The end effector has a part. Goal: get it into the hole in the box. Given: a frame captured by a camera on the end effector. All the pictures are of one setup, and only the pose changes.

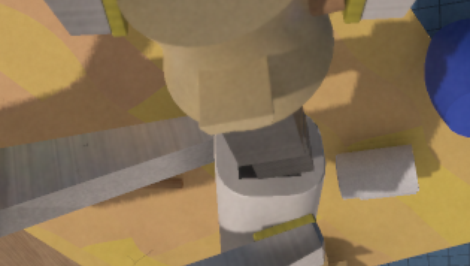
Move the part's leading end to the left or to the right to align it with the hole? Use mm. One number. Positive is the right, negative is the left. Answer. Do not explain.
-3.6
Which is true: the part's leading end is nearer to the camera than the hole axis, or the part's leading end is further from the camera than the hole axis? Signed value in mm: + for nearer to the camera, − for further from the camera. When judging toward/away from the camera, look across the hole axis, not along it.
1.8

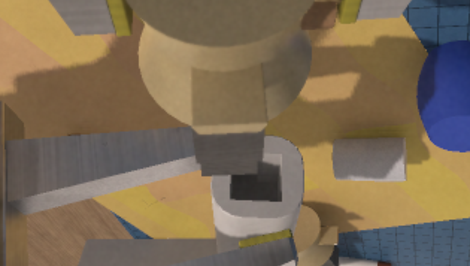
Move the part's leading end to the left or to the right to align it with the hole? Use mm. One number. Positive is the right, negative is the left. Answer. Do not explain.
7.0
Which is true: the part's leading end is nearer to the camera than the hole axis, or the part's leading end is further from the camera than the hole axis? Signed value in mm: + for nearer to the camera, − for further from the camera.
5.7

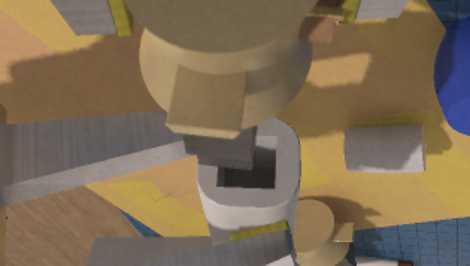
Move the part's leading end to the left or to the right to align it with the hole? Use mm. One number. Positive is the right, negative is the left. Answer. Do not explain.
3.9
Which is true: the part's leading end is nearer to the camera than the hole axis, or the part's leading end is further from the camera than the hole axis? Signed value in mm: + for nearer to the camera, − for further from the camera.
-0.5

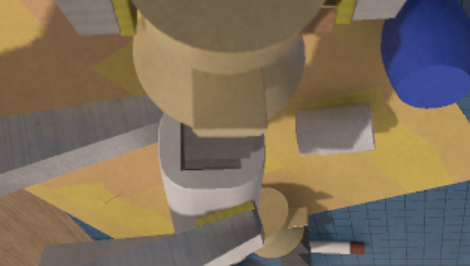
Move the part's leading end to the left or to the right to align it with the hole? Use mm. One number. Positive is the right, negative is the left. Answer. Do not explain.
-0.2
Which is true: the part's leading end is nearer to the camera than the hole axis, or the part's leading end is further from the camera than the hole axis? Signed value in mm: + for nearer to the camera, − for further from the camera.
2.1

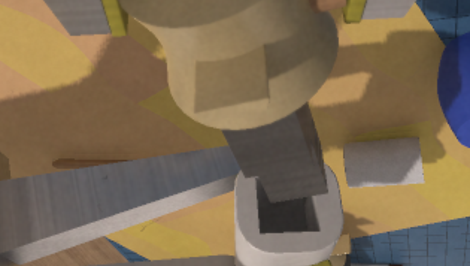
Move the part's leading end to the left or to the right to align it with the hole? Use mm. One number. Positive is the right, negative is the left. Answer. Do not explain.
-0.9
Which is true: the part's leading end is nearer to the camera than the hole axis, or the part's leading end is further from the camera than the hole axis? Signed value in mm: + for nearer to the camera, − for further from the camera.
-1.4

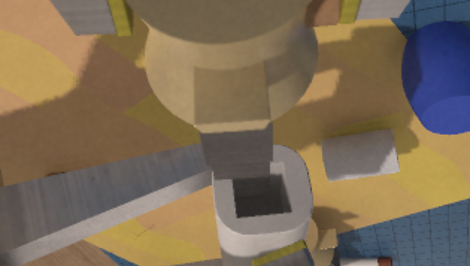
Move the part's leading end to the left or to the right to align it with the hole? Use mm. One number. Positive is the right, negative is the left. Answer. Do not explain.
4.7
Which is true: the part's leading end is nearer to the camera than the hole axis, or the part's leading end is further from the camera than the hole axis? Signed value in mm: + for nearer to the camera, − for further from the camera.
0.3

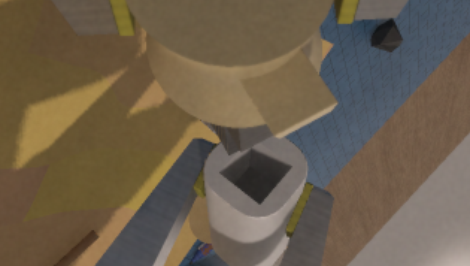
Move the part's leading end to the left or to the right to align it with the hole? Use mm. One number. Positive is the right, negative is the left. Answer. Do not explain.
4.5
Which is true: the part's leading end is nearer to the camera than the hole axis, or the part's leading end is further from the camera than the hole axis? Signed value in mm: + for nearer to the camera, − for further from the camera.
-1.5

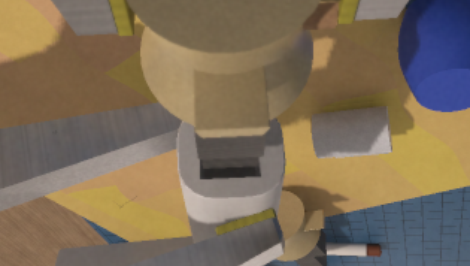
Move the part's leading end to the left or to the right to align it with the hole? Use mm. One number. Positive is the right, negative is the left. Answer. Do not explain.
0.0
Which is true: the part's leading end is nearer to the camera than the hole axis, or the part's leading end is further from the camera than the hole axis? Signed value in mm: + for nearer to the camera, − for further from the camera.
0.0
